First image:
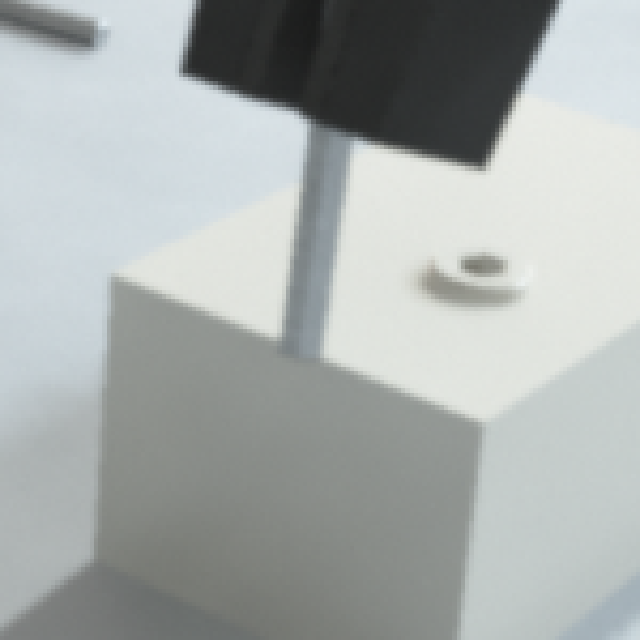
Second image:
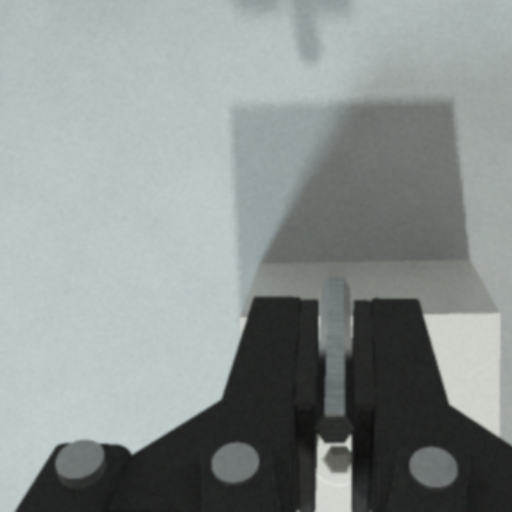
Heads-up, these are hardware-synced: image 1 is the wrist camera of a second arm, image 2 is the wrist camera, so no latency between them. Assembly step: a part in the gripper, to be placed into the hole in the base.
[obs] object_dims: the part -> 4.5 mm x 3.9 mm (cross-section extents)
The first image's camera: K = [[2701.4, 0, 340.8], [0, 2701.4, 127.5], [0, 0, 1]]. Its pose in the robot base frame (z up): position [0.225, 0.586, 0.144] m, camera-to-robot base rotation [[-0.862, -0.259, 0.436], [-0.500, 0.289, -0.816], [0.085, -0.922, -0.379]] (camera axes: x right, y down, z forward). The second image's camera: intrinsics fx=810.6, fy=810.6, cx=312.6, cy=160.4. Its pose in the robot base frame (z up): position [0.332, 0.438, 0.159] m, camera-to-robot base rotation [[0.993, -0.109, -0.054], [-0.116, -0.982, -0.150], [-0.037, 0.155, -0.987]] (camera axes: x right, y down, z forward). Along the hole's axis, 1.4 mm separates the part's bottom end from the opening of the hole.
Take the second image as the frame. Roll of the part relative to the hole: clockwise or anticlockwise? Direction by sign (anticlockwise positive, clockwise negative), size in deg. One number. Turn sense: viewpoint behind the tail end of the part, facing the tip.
-2

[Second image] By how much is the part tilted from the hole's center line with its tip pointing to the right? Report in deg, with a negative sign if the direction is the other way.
0

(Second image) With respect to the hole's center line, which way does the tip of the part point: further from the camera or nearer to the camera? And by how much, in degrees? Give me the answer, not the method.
5 deg nearer

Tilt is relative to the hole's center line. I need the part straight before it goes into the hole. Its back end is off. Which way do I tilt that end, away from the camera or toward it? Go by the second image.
Toward the camera.

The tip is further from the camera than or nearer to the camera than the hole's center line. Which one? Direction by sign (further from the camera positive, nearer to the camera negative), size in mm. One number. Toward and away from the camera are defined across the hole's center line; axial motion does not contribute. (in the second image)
-30

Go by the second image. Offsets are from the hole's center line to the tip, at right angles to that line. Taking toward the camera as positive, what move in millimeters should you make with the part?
-30 mm
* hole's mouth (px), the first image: (481, 265)
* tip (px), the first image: (300, 352)
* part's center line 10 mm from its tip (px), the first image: (315, 247)
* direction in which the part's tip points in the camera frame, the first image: [-0.13, 0.94, 0.31]
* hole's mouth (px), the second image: (339, 458)
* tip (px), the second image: (336, 287)
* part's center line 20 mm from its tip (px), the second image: (335, 346)
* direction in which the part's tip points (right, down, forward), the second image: [0.03, -0.24, 0.97]
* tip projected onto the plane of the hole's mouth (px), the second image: (336, 285)
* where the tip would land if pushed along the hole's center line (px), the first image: (299, 366)

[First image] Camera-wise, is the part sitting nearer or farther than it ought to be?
nearer

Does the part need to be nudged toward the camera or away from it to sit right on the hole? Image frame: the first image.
Away from it
